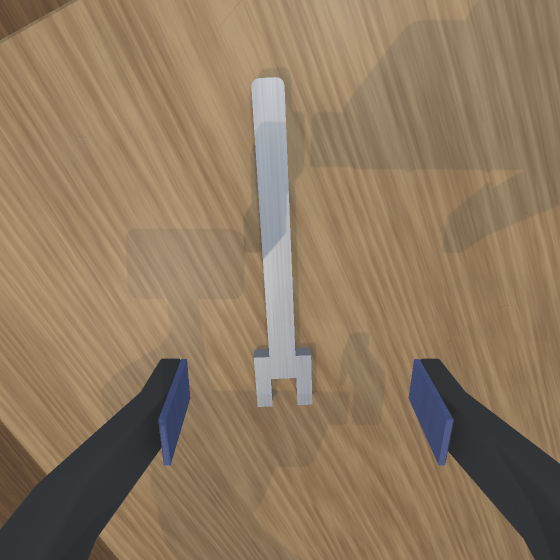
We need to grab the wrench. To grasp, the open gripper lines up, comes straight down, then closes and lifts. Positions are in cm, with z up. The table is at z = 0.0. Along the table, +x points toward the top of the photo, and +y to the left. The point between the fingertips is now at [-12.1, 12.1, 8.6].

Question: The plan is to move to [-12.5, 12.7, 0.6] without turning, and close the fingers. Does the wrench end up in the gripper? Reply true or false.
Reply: true

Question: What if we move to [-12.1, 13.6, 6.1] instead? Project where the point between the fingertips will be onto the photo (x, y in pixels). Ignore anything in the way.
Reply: [264, 347]

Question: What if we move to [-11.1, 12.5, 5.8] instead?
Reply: [287, 324]

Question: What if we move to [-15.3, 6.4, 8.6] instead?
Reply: [426, 438]

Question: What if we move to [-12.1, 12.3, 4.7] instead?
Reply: [291, 332]

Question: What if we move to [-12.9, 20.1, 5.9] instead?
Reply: [127, 360]

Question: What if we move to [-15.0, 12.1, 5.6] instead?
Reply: [296, 392]
